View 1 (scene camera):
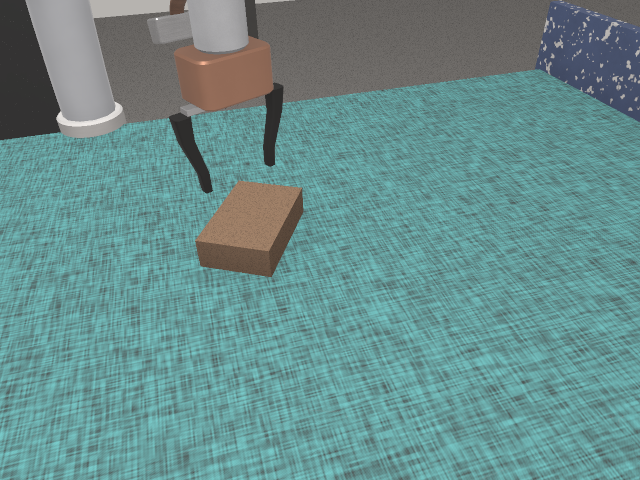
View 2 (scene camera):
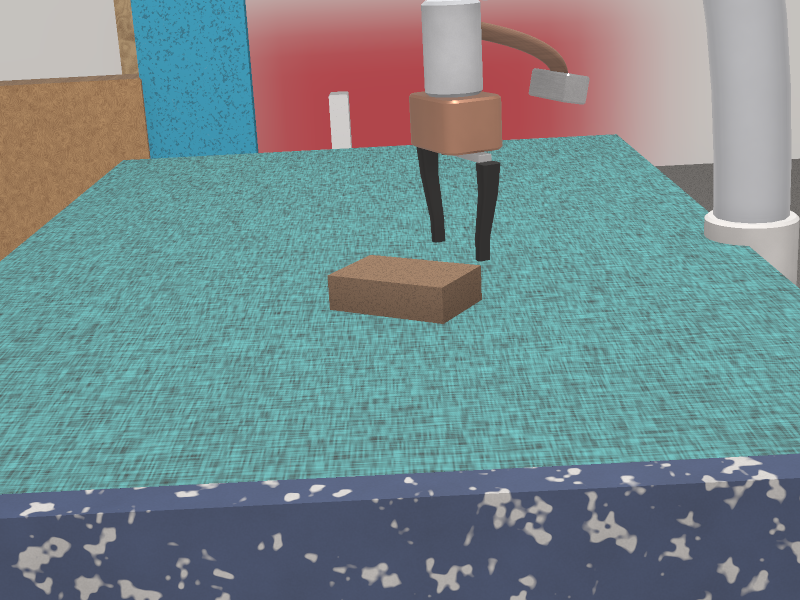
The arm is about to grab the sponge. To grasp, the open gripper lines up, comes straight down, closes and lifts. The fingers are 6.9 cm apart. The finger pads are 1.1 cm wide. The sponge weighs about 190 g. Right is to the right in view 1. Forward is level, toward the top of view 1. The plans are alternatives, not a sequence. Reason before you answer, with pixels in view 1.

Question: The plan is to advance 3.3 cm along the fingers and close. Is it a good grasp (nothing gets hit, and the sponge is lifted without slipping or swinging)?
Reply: Open fingertips: (215, 216) and (269, 191)
Their height above the table: 1.2 cm
Way in: clear.
The fingers overlap it by 1.9 cm from their tips.
They meet a corner or a slope.
That's too steep for friction to hold.
Answer: No

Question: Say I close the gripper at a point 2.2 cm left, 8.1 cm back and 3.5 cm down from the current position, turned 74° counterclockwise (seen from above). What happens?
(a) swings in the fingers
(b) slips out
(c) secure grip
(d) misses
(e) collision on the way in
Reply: Open fingertips: (200, 233) and (219, 274)
Their height above the table: 0.9 cm
Way in: clear.
The fingers overlap it by 2.1 cm from their tips.
They meet a corner or a slope.
That's too steep for friction to hold.
Answer: b

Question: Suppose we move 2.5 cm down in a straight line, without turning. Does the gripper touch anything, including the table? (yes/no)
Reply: Path of the gripper's tip: (239, 176) to (242, 197)
Height above the table: 4.5 cm to 2.0 cm
Nothing is in the way.
Answer: no
